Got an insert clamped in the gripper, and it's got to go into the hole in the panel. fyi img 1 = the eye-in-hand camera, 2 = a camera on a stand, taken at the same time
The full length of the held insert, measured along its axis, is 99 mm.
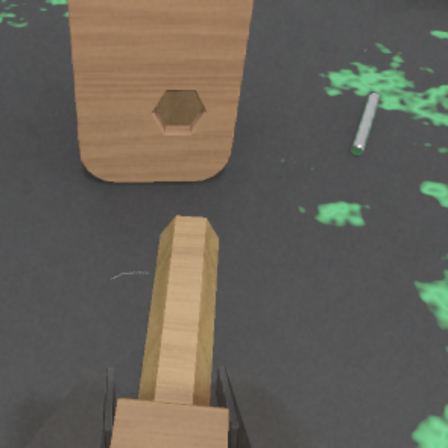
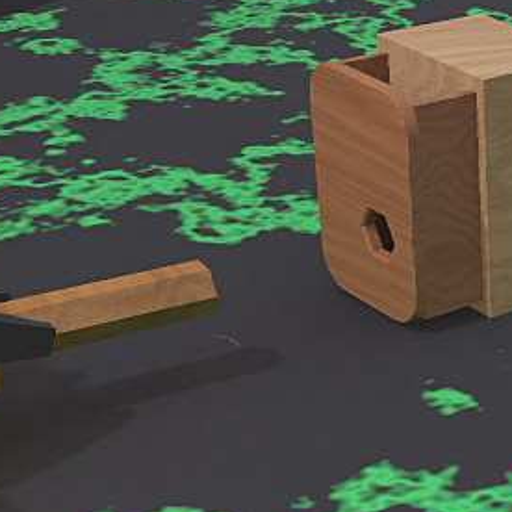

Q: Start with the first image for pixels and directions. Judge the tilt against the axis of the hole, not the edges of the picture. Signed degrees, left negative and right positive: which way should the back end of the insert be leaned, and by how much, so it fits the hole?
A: +7°
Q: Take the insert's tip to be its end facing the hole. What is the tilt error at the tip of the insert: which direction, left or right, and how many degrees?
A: Right, 7°
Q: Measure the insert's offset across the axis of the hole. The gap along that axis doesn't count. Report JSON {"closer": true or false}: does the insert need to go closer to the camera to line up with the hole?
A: {"closer": true}
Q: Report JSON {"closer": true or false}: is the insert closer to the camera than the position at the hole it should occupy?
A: {"closer": false}
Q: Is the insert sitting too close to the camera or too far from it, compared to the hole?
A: Too far
